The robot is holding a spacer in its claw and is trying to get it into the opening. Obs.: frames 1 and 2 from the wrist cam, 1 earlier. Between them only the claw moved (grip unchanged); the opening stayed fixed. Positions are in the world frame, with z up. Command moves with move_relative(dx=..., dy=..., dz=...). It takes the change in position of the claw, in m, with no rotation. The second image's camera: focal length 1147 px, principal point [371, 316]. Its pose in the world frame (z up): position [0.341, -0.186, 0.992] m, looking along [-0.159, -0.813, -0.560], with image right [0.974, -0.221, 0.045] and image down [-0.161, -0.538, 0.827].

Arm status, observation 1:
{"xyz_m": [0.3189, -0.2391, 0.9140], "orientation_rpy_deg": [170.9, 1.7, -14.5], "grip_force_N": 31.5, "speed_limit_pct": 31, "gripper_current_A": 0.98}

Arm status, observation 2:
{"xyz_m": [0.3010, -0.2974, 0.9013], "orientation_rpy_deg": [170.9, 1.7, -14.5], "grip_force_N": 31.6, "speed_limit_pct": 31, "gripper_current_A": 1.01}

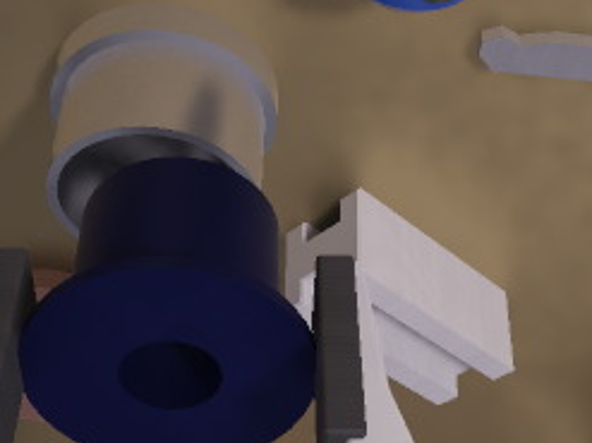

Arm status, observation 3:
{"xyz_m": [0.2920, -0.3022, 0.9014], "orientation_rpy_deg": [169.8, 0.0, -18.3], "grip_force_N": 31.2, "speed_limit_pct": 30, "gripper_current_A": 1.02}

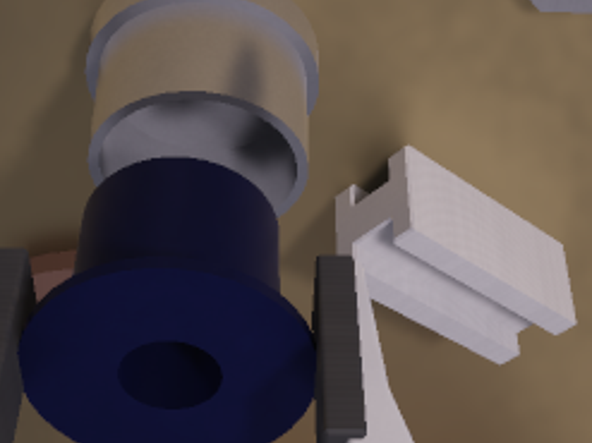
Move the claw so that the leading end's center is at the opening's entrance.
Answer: move_relative(dx=0.0014, dy=-0.0018, dz=-0.0134)

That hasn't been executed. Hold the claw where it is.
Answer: move_relative(dx=0.0000, dy=0.0000, dz=0.0000)
